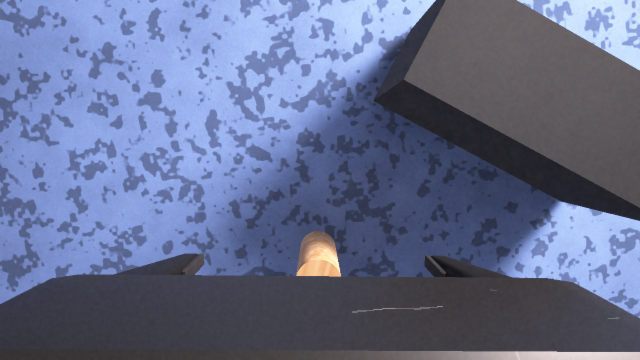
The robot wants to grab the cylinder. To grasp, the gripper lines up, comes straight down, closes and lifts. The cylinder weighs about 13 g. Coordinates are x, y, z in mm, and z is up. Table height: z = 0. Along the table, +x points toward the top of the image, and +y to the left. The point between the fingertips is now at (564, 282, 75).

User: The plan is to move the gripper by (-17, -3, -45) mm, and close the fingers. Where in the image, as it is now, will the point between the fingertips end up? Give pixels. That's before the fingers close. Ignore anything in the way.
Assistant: (320, 261)

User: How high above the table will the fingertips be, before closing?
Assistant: 29 mm

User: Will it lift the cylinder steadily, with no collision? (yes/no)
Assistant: yes

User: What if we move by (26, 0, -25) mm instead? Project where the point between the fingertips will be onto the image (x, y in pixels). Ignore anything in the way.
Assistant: (314, 191)

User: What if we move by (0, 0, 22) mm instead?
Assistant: (314, 279)

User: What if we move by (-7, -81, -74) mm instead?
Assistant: (441, 231)

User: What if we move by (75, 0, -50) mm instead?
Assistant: (315, 95)
